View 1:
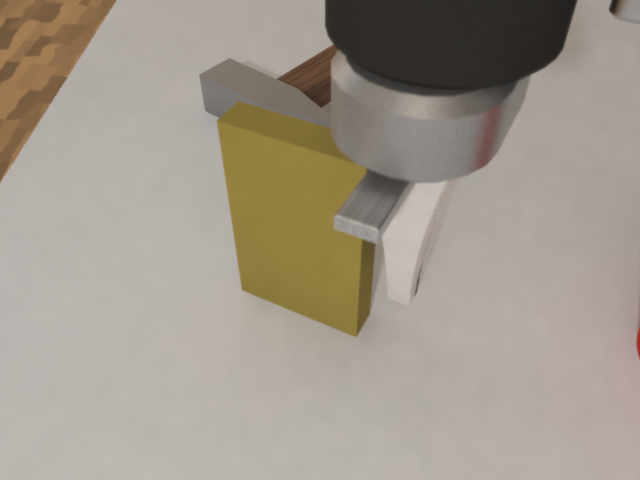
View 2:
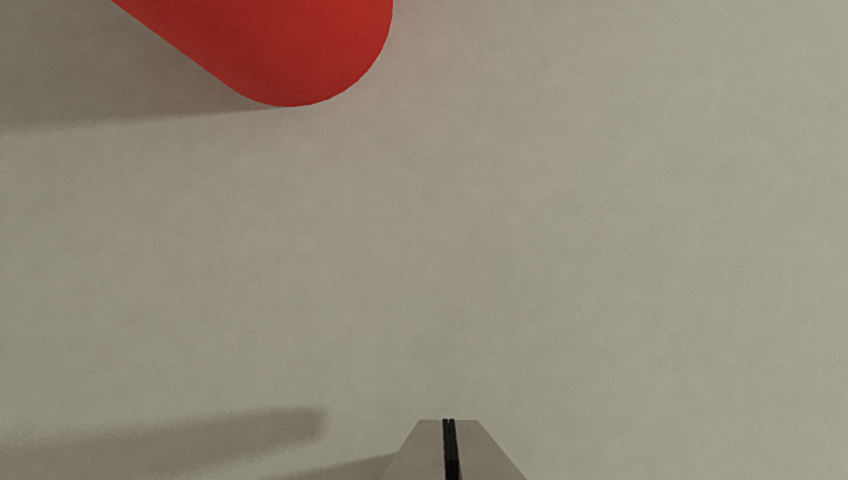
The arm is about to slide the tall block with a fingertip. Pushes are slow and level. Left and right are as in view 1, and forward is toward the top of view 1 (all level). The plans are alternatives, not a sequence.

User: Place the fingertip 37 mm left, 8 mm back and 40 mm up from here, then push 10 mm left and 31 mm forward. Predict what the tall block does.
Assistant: It starts to tip over.

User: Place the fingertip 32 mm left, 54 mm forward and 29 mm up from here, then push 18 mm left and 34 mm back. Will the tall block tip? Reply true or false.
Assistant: true
